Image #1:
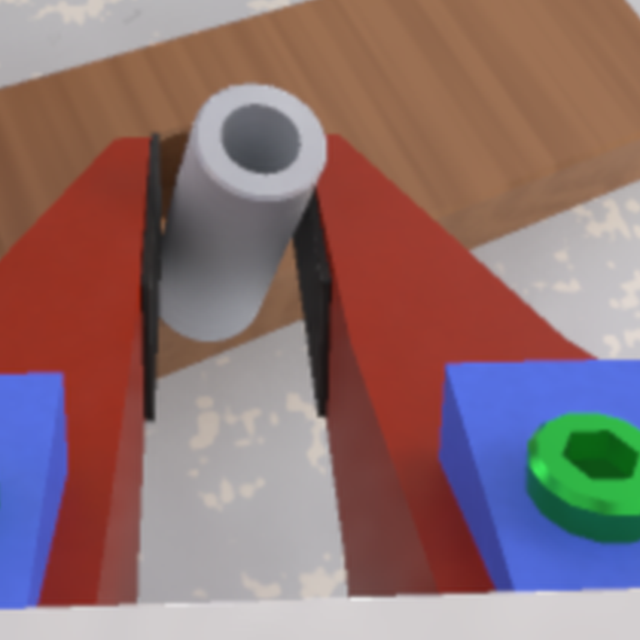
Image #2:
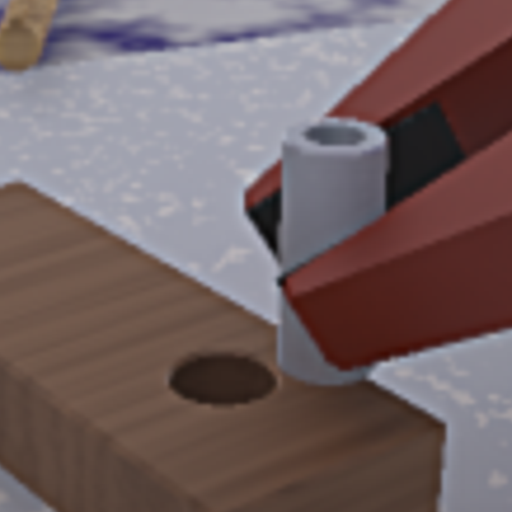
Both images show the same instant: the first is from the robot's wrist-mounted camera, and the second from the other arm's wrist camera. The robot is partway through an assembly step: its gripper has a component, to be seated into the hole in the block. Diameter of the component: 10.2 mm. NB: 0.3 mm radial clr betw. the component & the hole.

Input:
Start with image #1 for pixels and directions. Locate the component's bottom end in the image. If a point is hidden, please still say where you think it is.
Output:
(206,286)
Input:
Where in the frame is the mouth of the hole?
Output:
(198,177)
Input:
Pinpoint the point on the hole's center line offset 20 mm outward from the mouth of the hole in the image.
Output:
(236,55)
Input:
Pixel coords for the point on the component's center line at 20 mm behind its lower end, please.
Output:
(248,171)
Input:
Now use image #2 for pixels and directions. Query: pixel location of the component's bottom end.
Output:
(326,360)
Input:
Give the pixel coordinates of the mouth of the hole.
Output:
(223,376)
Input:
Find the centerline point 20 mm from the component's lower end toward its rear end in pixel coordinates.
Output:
(333,180)
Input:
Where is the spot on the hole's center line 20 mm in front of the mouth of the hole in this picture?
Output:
(224,193)
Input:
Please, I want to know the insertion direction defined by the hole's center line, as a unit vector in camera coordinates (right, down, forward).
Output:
[-0.01, 0.88, 0.47]
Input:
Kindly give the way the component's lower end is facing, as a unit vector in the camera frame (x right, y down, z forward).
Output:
[-0.01, 0.88, 0.47]
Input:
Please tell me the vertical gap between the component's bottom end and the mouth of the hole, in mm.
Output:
0 mm
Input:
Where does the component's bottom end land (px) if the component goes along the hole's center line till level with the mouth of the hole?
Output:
(326,361)
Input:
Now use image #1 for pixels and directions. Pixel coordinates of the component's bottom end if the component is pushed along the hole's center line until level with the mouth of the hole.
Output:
(205,287)
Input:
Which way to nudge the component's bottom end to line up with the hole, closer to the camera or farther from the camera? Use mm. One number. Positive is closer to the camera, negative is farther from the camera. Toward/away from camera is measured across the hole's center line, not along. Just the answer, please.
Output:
-10
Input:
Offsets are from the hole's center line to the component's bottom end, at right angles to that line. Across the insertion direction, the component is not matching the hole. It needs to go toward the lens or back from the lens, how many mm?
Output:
Back from the lens, 10 mm.
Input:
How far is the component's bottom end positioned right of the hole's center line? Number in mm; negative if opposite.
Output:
4
